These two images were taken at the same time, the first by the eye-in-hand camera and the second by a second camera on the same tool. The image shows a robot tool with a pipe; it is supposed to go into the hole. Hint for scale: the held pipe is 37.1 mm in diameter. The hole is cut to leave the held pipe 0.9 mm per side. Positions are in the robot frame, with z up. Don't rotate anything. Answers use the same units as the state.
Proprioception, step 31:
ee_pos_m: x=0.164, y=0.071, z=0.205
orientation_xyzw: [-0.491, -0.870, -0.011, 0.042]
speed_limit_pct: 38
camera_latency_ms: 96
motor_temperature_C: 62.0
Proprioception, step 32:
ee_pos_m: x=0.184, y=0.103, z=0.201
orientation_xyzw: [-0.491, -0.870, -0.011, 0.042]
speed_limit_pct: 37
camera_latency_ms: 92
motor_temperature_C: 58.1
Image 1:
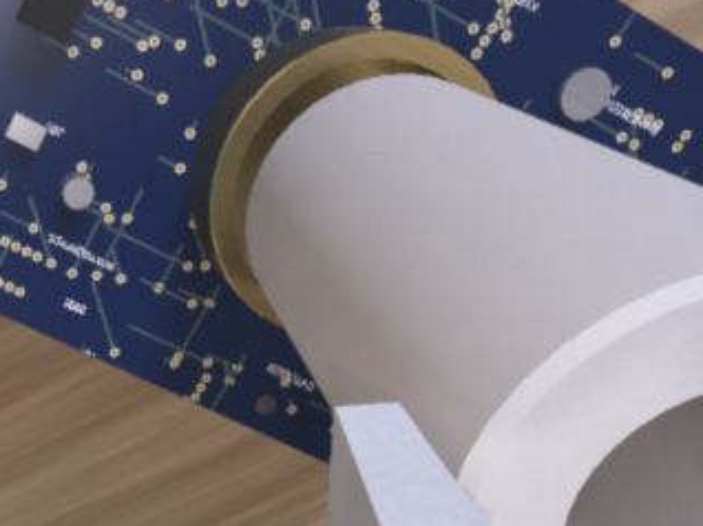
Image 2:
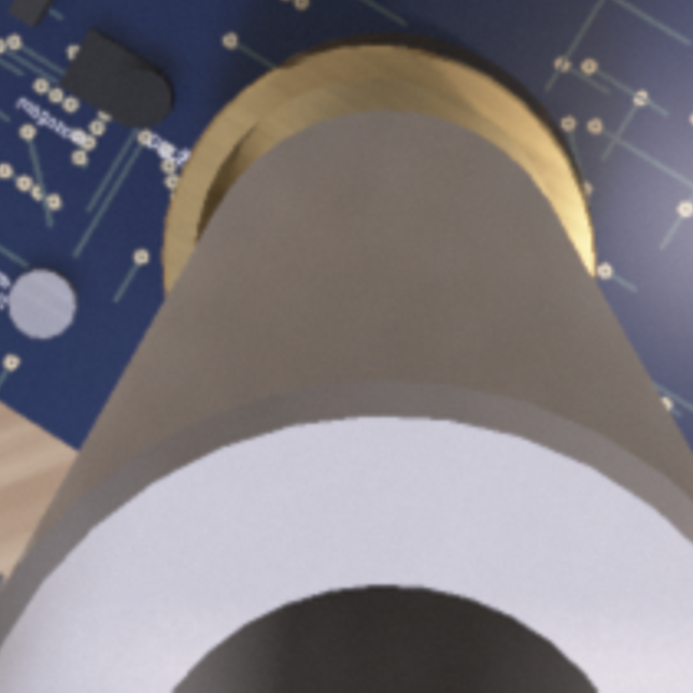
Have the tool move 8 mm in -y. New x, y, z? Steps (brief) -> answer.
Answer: Now at x=0.184, y=0.103, z=0.201
Move by x=0.000, y=-0.008, z=0.000
x: 0.184 + 0.000 = 0.184
y: 0.103 - 0.008 = 0.095
z: 0.201 + 0.000 = 0.201
Answer: x=0.184, y=0.095, z=0.201
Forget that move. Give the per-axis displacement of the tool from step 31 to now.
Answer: x=0.020, y=0.032, z=-0.004
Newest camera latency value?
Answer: 92 ms
